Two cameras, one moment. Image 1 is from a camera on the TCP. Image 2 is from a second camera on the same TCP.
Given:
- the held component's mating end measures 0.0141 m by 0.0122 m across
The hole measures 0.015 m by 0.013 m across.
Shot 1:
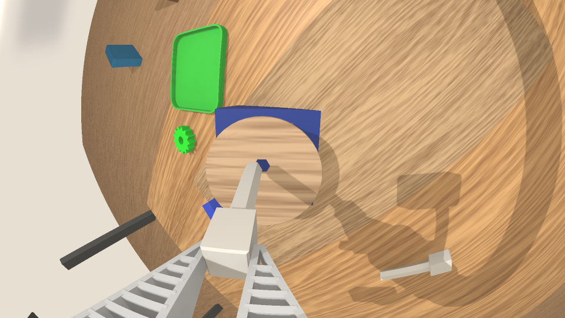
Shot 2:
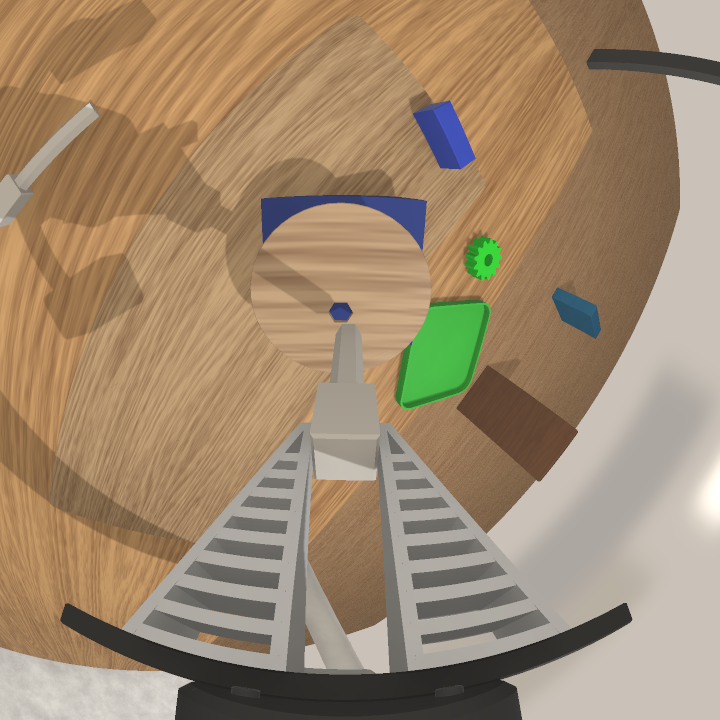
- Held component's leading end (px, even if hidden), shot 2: (348, 334)
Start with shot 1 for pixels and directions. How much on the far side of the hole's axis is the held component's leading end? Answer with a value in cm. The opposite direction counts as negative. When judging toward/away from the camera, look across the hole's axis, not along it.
-0.31
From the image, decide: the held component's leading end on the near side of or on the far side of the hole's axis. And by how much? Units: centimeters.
Near side, 0.31 cm
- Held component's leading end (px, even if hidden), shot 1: (253, 169)
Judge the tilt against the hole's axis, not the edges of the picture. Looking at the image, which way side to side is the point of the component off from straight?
Left
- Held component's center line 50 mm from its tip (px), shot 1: (242, 206)
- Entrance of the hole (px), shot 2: (340, 312)
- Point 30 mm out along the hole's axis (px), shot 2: (339, 335)
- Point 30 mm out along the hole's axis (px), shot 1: (258, 180)
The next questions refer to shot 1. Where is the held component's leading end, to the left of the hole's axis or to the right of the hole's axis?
Left
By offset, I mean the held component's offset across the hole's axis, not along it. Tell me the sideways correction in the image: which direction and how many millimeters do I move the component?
Right, 6.1 mm
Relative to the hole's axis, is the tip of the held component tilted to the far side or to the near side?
Near side
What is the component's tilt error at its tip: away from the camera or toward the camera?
The tip is off by 3° toward the camera.
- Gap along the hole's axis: 1.90 cm
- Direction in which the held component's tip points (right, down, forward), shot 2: [-0.02, -0.47, 0.88]
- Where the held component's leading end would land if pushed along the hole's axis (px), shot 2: (348, 320)
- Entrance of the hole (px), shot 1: (261, 166)
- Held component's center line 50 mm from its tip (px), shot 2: (347, 382)
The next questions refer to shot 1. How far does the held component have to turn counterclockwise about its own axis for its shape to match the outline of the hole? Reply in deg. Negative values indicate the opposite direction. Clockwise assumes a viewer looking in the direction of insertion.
0
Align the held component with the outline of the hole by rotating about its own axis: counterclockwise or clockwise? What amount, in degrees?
0°
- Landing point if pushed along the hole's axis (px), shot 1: (256, 161)
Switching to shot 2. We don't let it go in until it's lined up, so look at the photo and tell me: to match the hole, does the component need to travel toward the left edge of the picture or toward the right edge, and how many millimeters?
Toward the left edge, 5.0 mm
